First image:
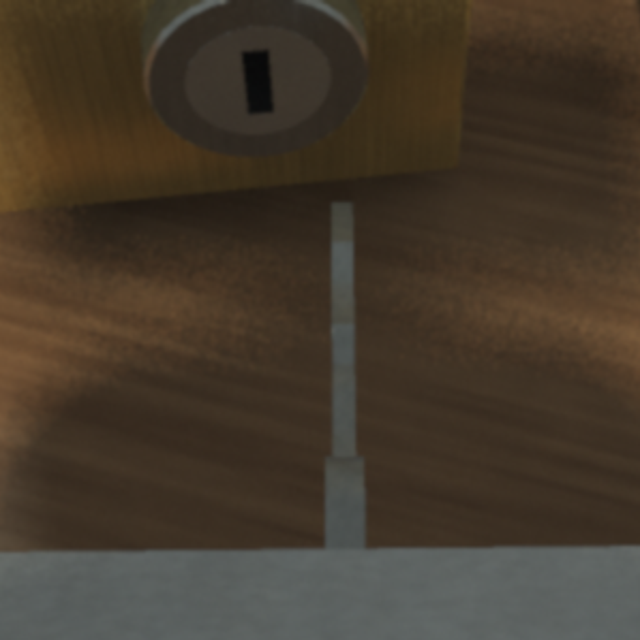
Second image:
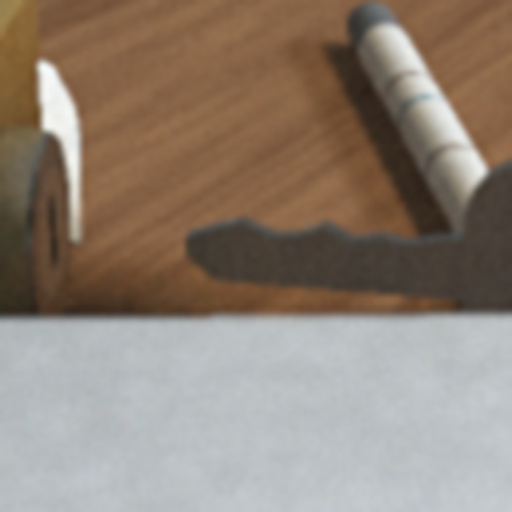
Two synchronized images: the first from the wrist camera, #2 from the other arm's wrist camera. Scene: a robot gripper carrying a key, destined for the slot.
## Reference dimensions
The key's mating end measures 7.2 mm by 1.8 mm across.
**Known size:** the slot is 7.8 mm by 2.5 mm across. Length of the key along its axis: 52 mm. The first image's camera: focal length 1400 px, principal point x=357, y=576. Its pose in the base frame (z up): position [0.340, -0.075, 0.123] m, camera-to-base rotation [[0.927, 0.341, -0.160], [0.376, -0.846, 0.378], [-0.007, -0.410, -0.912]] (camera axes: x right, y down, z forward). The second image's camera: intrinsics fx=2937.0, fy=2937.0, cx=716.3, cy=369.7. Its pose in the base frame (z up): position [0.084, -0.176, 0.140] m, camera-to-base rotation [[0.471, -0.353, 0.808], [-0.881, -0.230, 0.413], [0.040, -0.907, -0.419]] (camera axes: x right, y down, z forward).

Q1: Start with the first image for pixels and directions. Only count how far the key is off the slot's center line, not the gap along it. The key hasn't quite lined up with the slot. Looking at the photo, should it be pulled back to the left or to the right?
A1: It should be pulled back to the left.
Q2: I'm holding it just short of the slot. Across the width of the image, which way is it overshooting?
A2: To the right.
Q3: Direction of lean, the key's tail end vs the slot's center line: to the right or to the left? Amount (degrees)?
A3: 6° left
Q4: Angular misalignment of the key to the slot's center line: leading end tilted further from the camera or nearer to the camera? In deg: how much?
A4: 0°
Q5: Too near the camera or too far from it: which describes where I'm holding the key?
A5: Too far from it.
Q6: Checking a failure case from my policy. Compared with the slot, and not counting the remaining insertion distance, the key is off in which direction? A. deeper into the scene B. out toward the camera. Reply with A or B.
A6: A
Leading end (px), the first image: x=342, y=210
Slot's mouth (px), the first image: x=258, y=82
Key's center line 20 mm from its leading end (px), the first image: x=343, y=403
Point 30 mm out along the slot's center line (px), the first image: x=290, y=361
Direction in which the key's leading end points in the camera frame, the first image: [-0.01, -0.91, 0.41]
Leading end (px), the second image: x=187, y=243
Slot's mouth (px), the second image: x=52, y=231
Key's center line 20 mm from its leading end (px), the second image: x=379, y=258
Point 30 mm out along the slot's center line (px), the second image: x=351, y=241
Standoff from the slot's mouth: 12.5 mm
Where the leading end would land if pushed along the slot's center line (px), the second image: x=66, y=239
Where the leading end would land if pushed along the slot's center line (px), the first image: x=327, y=103
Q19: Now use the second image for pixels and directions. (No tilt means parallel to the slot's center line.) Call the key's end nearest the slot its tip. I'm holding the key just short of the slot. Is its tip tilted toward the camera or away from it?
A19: Away from the camera.
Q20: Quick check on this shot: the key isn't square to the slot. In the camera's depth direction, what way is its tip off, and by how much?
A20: Away from the camera, 5°
